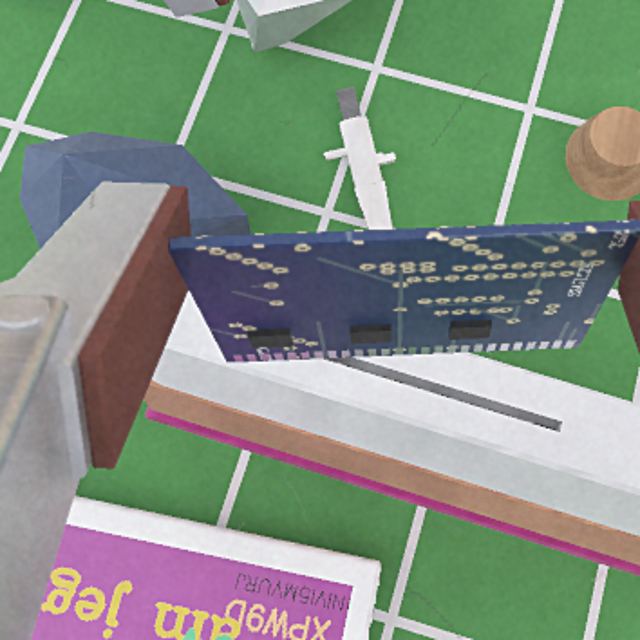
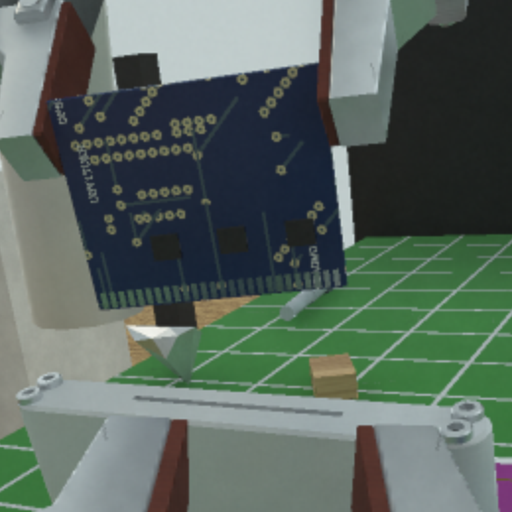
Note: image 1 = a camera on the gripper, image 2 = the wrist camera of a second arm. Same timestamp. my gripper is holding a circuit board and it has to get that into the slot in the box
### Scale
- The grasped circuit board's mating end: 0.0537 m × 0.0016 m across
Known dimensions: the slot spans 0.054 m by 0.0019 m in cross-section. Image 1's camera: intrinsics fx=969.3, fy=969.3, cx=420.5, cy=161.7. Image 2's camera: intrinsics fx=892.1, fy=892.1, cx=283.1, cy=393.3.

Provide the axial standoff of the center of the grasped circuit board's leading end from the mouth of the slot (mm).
24.7 mm
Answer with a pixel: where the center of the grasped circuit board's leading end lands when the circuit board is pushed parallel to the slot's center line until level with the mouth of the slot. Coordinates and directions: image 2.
(243, 400)
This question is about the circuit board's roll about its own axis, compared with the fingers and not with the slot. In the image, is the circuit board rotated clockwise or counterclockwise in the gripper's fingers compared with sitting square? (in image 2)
counterclockwise
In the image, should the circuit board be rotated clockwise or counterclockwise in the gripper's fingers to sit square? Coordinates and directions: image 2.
clockwise
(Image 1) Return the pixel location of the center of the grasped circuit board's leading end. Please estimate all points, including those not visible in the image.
(404, 350)
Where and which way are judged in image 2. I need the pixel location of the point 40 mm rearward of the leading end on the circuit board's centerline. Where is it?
(184, 102)
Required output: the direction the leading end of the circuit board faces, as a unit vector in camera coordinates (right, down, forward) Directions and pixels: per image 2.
[0.15, 0.88, 0.45]
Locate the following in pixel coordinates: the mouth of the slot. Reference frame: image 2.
(231, 405)
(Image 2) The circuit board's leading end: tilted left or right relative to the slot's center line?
Left
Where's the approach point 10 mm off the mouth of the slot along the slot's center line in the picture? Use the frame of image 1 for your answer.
(415, 364)
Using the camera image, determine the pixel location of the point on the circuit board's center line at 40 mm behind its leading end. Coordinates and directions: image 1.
(407, 247)
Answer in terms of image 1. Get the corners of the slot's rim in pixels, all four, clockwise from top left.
(272, 332), (560, 420), (557, 431), (268, 342)
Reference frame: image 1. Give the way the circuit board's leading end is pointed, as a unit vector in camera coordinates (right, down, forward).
[-0.02, 0.47, 0.88]
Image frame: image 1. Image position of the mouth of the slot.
(412, 381)
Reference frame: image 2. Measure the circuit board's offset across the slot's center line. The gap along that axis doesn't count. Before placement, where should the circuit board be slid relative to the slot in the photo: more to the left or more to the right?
It should be slid more to the left.
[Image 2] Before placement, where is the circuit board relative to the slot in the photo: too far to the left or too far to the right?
It's too far to the right.
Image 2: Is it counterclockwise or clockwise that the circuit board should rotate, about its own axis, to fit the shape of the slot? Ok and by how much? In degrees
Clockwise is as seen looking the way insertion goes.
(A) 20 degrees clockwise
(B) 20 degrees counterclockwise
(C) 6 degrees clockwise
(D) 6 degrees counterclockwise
A
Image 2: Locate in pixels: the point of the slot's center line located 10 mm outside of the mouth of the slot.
(222, 365)
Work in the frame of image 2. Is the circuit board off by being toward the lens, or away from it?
Away from the lens, 1.4 mm.
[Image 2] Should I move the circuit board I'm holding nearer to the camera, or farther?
I should move it nearer.
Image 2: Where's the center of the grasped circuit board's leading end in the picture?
(221, 297)
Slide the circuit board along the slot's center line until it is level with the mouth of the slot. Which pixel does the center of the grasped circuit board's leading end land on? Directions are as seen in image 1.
(399, 393)
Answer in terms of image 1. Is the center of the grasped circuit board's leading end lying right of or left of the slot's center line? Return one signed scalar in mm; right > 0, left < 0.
-2.1
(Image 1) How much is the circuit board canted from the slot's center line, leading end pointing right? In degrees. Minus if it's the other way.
+1
